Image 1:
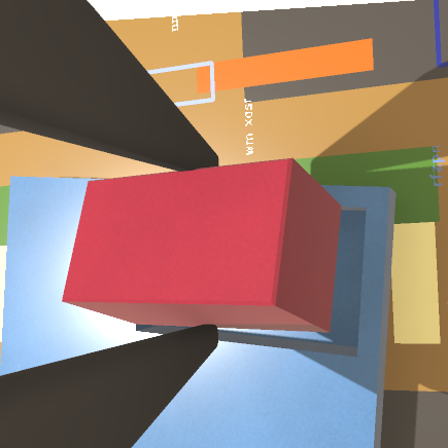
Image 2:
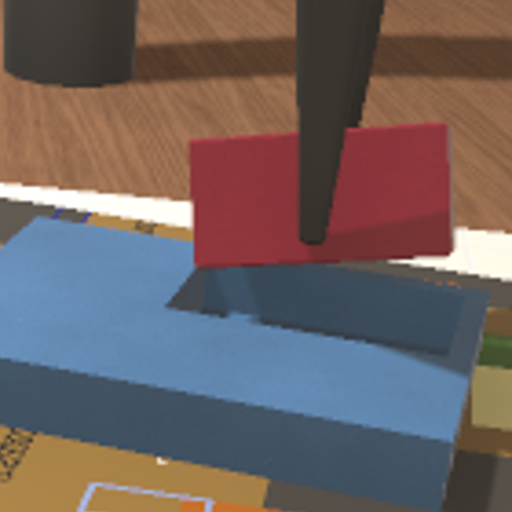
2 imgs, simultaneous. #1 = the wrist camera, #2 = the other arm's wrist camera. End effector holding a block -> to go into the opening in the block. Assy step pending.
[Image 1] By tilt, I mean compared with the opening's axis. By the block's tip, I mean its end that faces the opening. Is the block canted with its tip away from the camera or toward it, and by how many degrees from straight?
Tip toward the camera, 10°
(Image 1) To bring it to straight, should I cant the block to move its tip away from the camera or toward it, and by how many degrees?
Tip away from the camera, 10°
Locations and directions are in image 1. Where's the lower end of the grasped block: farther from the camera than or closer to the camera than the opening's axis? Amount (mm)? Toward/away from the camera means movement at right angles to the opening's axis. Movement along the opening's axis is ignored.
Closer, 1 mm
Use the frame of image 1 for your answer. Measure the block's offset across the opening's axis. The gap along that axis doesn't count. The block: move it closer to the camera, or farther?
Farther
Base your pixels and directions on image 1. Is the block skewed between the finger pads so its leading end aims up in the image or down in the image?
Down
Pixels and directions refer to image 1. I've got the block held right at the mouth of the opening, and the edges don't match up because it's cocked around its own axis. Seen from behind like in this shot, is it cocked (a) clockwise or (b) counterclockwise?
b
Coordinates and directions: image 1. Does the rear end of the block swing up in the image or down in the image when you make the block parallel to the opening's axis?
Down
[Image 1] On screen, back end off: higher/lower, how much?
Higher, 18°
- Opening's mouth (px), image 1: [243, 273]
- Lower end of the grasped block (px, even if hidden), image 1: [233, 269]
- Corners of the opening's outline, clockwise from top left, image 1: [143, 198], [366, 207], [357, 356], [135, 331]
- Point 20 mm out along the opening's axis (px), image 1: [215, 275]
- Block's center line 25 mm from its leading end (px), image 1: [176, 239]
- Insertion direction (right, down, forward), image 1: [0.31, 0.01, 0.95]
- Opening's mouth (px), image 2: [319, 301]
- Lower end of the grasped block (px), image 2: [328, 260]
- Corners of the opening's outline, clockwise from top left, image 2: [207, 252], [465, 295], [447, 357], [164, 307]
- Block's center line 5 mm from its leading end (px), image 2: [327, 238]
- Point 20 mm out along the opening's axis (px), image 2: [329, 219]
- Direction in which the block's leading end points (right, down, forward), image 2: [0.06, 0.98, 0.17]
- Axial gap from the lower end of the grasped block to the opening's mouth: 10 mm
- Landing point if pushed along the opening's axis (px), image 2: [323, 299]
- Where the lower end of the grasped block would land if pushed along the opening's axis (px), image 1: [246, 268]
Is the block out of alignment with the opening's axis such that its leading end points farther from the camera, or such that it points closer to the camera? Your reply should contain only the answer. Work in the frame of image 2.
Closer
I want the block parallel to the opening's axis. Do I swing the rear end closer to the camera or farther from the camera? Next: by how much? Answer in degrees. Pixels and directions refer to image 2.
Closer, 18°
